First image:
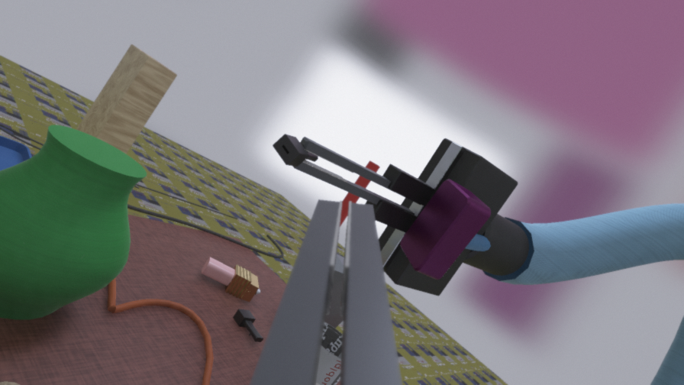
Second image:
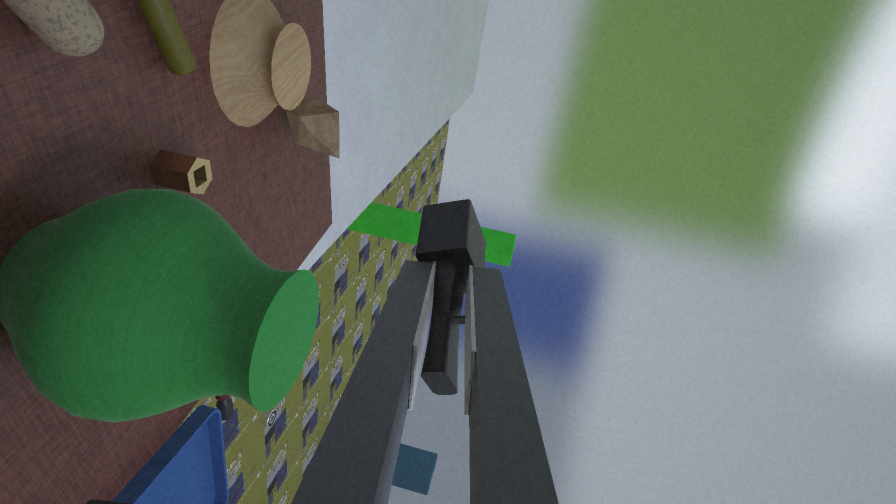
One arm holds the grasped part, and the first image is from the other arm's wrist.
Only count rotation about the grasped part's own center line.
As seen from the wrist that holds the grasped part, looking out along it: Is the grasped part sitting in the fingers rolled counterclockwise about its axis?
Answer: yes

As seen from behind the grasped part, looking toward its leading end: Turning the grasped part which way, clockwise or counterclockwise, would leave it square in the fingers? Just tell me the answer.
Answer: clockwise

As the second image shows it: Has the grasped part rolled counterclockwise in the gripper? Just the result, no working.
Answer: yes

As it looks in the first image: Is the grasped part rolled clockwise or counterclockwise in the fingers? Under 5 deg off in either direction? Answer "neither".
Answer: clockwise

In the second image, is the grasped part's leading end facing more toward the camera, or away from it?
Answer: away
